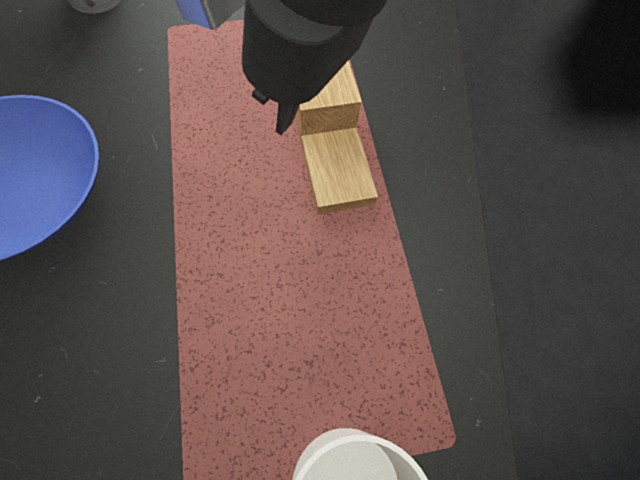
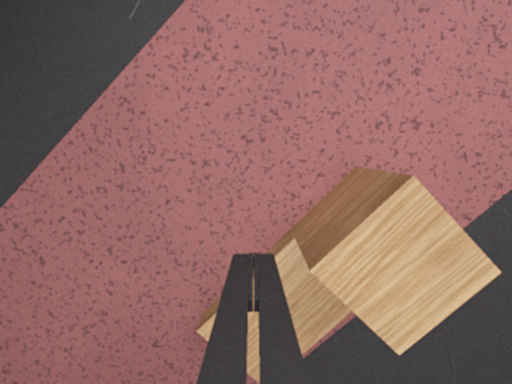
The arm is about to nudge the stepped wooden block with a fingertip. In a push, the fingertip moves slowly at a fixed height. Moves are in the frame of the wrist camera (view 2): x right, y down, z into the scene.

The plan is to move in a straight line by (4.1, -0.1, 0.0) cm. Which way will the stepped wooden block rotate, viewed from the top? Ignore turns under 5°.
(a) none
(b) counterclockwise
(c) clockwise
c

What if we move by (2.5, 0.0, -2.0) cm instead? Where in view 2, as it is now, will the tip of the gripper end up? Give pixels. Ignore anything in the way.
(323, 274)

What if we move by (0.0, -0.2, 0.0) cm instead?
(253, 254)

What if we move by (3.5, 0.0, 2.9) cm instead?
(317, 243)

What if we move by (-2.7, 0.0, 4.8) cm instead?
(211, 237)

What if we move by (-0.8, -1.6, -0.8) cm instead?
(233, 223)

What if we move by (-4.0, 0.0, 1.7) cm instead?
(174, 249)
